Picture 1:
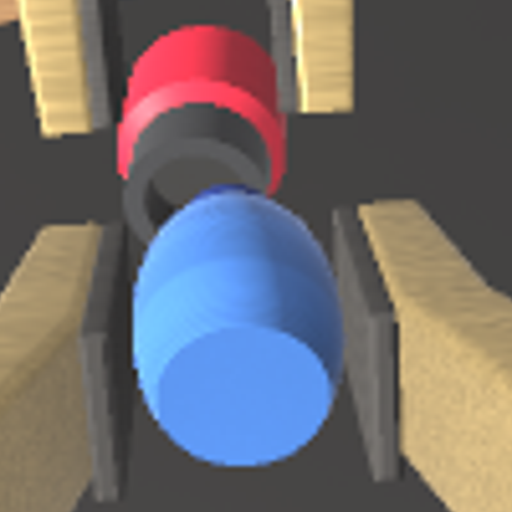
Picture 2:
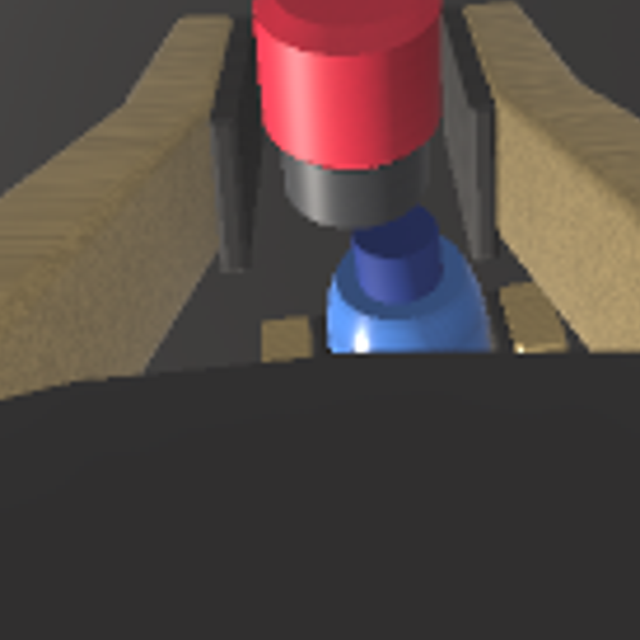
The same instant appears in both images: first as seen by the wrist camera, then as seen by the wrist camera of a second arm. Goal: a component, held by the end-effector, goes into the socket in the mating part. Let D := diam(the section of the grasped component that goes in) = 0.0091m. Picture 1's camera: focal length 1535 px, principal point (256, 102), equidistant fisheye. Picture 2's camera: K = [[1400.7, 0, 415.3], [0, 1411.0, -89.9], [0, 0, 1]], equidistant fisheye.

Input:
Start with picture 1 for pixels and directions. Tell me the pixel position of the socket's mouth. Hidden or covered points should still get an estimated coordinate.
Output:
(196, 201)

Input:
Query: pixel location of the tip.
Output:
(230, 223)

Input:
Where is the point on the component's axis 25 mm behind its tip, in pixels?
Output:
(241, 380)

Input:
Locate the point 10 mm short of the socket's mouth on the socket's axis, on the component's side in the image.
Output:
(190, 257)

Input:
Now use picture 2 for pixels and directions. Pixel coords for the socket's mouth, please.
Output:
(355, 179)

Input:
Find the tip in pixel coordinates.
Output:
(394, 229)

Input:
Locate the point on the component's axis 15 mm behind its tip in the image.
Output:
(408, 328)

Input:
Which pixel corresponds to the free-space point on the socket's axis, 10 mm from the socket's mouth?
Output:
(359, 249)

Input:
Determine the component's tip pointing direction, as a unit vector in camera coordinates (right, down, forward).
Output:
[-0.09, -0.86, -0.50]

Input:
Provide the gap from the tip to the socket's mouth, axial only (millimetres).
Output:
6.3 mm

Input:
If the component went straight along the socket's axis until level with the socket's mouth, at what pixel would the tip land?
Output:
(393, 184)

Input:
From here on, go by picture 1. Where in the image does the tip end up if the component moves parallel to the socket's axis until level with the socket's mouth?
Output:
(232, 189)

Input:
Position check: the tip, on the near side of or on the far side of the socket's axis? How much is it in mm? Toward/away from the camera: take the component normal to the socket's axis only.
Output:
Near side, 1.8 mm

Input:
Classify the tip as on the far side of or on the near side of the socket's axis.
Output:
Near side

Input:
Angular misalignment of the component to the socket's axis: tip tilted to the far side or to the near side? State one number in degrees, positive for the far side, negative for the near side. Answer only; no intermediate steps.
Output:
2

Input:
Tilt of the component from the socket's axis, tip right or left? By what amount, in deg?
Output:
Left, 4°

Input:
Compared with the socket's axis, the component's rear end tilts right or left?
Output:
Right
